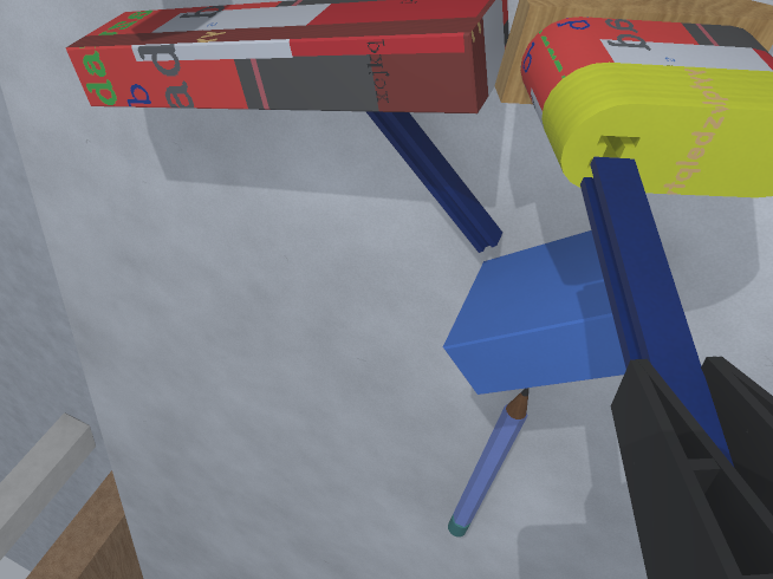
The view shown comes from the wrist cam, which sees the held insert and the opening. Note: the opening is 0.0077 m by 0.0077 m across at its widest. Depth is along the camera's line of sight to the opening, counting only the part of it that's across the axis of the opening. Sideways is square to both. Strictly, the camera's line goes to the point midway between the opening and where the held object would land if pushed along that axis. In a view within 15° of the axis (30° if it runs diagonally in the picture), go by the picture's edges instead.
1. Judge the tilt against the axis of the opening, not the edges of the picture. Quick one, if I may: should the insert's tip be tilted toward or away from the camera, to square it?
Away

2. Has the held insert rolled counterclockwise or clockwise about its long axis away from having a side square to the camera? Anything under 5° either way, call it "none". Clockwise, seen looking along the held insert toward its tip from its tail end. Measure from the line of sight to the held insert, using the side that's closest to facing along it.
Clockwise

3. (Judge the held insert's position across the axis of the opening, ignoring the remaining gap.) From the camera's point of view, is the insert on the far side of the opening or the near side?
The near side

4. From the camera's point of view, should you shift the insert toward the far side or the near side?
The far side

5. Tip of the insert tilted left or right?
Right

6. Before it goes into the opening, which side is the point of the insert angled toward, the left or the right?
It's angled toward the right.

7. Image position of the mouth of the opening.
(613, 153)

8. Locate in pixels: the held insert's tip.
(606, 172)

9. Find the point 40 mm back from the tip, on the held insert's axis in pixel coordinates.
(661, 363)

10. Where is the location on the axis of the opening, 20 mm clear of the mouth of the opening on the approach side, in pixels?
(650, 222)

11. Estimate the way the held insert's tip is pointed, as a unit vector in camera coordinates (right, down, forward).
[0.04, -0.81, 0.59]

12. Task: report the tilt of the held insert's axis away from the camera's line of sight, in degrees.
49°

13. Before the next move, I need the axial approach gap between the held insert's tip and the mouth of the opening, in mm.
6 mm

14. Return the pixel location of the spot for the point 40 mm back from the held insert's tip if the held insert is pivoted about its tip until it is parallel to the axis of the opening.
(693, 341)

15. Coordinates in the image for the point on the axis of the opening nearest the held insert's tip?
(623, 172)

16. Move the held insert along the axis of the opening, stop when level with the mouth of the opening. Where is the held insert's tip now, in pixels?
(596, 152)

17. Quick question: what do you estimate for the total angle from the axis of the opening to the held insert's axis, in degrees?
9°
